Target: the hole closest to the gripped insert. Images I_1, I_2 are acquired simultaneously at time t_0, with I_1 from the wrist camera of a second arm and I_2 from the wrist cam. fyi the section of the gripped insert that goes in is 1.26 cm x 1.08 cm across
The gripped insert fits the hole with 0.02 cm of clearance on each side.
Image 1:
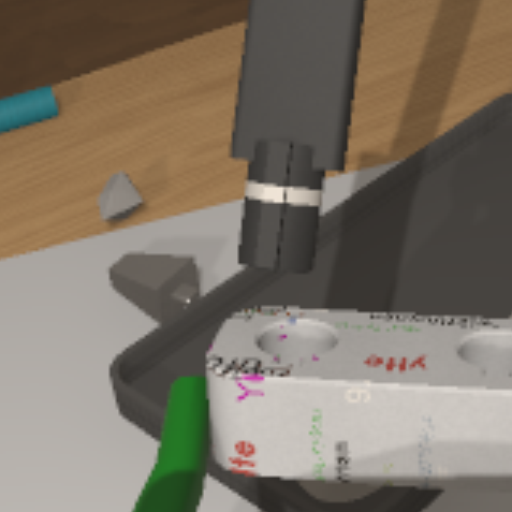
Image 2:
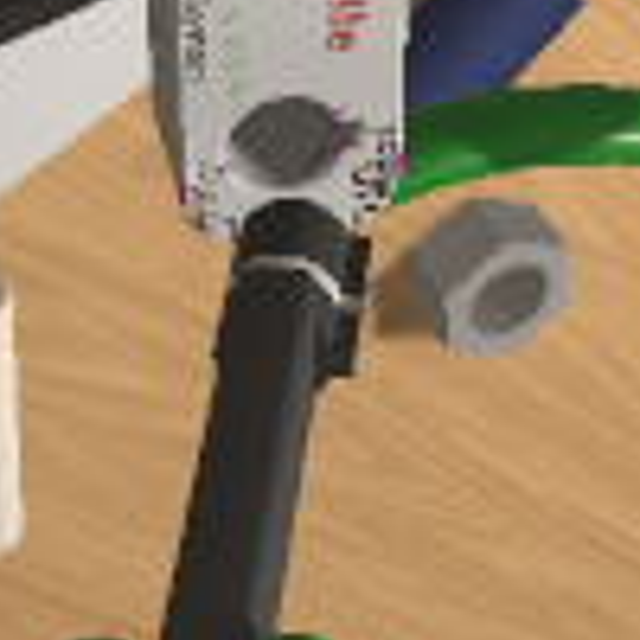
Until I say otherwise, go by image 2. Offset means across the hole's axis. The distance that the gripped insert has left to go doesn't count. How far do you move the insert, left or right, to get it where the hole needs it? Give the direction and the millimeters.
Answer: 2.0 mm right
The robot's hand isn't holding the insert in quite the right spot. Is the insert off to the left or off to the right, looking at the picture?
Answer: It's off to the left.
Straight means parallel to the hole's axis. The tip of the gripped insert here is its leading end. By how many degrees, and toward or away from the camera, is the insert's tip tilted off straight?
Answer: 10 degrees, away from the camera.
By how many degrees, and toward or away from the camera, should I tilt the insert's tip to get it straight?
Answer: 10 degrees, toward the camera.
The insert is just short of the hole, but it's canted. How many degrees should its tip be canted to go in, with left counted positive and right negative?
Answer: +17°
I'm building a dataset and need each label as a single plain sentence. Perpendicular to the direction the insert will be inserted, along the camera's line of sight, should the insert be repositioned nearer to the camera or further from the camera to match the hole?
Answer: It should be repositioned nearer to the camera.
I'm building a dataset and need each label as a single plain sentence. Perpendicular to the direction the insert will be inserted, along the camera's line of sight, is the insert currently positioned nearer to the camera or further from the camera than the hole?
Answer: It is positioned further from the camera.
